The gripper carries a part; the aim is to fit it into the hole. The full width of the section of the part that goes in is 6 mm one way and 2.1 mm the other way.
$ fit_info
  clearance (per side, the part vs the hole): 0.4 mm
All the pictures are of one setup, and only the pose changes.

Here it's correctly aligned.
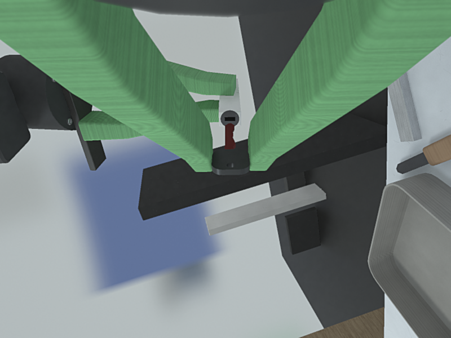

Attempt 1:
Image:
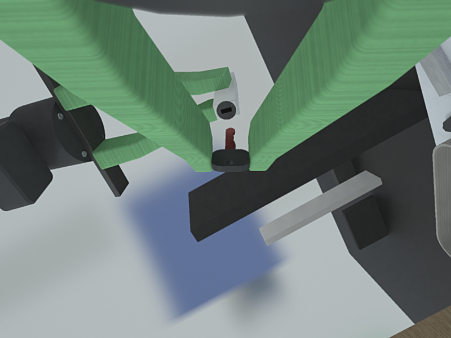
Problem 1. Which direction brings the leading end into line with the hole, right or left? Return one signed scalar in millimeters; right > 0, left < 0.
-2.6

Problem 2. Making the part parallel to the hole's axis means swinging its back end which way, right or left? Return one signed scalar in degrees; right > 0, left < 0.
0

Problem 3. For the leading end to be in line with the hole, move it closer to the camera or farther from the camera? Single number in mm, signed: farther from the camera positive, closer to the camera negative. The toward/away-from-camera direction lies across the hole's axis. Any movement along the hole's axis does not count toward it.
-11.5

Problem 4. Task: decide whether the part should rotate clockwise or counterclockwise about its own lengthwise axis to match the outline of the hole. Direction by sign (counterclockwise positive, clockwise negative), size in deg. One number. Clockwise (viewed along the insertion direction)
15

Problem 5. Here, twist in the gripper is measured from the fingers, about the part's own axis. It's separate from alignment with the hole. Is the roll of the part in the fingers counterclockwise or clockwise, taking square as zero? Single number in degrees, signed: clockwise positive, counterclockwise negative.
0
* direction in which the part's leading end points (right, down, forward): [0.02, -0.49, 0.87]

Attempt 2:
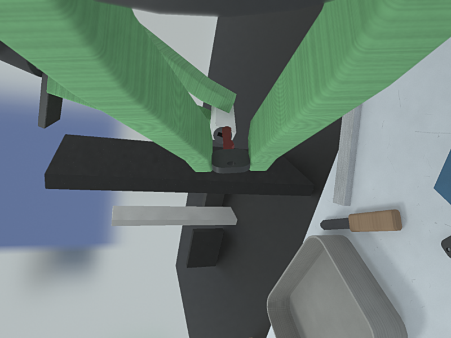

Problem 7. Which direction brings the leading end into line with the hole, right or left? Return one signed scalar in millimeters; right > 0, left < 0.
-2.7

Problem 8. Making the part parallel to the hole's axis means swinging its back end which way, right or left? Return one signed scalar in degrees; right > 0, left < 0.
-2

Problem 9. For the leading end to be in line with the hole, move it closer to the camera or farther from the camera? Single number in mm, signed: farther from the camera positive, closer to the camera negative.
5.4

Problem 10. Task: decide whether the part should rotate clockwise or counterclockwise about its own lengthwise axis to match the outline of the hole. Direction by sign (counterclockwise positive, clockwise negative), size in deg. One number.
-25

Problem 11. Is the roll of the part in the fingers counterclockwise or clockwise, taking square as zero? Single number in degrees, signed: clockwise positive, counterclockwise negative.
0
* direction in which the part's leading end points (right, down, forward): [-0.04, -0.52, 0.86]

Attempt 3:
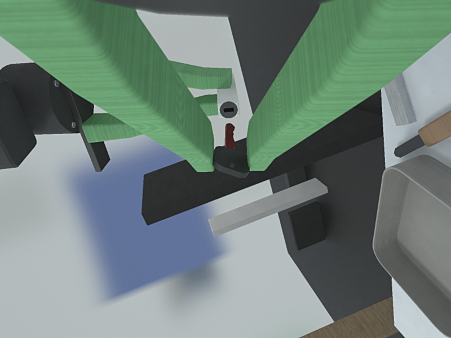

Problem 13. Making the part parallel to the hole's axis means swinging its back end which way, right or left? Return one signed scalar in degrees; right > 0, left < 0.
2

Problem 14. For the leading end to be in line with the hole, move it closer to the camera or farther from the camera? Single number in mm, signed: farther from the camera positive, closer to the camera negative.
-1.9
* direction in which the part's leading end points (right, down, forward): [0.00, -0.57, 0.82]

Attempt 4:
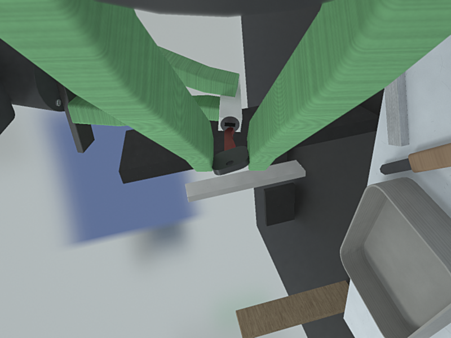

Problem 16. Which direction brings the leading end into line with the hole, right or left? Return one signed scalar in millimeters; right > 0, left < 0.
0.2

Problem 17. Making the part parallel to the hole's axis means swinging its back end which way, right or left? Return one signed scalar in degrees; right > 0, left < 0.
-1

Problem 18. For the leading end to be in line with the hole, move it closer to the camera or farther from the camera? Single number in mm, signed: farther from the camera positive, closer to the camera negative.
-1.6
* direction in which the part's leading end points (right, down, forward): [0.00, -0.50, 0.87]

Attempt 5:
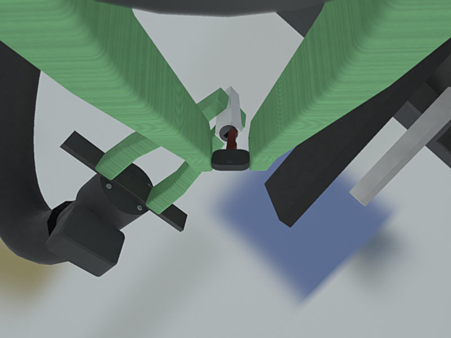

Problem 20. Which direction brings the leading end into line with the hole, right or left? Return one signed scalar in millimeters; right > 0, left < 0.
-3.2

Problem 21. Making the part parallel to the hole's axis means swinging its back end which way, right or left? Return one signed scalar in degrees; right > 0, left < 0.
3

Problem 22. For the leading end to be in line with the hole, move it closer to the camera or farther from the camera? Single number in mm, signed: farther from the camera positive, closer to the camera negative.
2.5
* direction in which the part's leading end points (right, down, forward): [0.06, -0.46, 0.88]
